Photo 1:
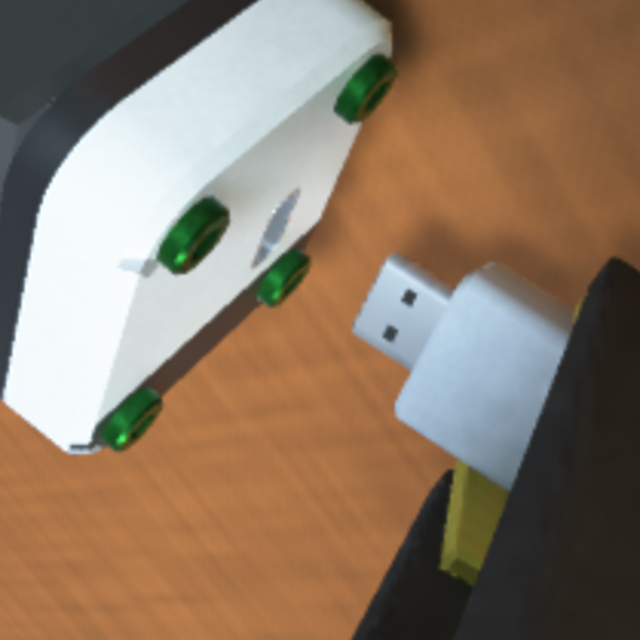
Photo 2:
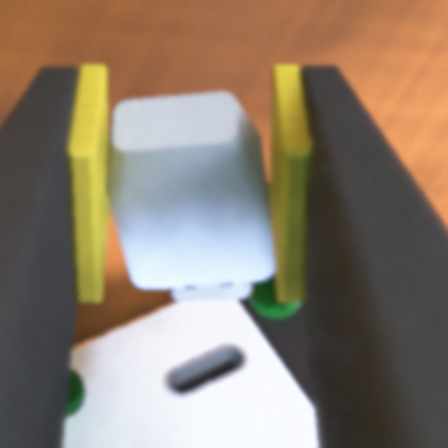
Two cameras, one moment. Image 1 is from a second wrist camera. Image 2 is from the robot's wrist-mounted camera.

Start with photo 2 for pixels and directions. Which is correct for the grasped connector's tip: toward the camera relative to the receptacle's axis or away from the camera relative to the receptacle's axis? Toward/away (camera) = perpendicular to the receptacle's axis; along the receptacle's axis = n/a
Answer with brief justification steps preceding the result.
Photo 2: tip at x=212, y=291, receptacle at x=205, y=370
Photo 1: tip at x=373, y=291, receptacle at x=275, y=229
Let g be the gap along the axis, d the offset away from photo 2's camera, and s the offset to the right in photo 2
s ≈ 0.6 mm
In photo 2 it looks 8.0 mm out along the axis: 0.55 g + 0.83 d = 8.0
In photo 1 it looks 9.4 mm out along the axis: 0.98 g + 0.2 d + 0.09 s = 9.4
Solving: g = 8.8 mm, d = 3.8 mm
Answer: away
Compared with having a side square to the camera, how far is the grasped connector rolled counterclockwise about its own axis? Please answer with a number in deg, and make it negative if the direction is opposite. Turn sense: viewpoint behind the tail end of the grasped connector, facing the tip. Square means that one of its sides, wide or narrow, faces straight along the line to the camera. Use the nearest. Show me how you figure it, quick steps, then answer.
Across its tip, its midline runs from x=173, y=294 to x=251, y=288
Square to the camera, that would run from x=173, y=300 to x=250, y=283
So it's rolled about 10° clockwise
Answer: -10
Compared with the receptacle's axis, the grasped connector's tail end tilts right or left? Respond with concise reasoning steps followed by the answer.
Tip at x=212, y=291
20 mm back along its center line: x=186, y=176
If it were straight, that would be at x=214, y=163
The difference has a component of 27.3 px left
At about 10.65 px/mm, that's 27.3 / 10.65 = 2.6 mm
Its tail end leans asin(2.6 / 20) = 7° that way, so its tip points right
Answer: left
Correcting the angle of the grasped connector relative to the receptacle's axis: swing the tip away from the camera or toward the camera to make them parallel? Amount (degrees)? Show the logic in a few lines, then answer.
Tip at x=212, y=291
20 mm back along its center line: x=186, y=176
If it were straight, that would be at x=214, y=163
The difference has a component of 11.7 px toward the camera
At about 7.99 px/mm, that's 11.7 / 7.99 = 1.5 mm
Its tail end leans asin(1.5 / 20) = 4° that way, so its tip points away from the camera
Answer: toward, 4°
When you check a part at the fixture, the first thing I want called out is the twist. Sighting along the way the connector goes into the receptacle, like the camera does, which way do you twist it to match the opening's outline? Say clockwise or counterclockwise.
counterclockwise
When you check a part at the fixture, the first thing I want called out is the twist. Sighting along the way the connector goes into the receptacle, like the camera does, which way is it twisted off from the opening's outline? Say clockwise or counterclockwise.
clockwise
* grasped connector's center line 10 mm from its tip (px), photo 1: x=472, y=355
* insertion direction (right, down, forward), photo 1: [-0.78, -0.62, 0.03]
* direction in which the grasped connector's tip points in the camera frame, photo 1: [-0.83, -0.54, 0.14]
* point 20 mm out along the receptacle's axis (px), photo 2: x=207, y=253
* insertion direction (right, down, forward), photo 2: [0.02, 0.72, 0.69]
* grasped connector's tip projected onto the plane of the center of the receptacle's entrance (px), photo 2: x=211, y=340
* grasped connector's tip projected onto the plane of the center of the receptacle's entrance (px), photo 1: x=290, y=225
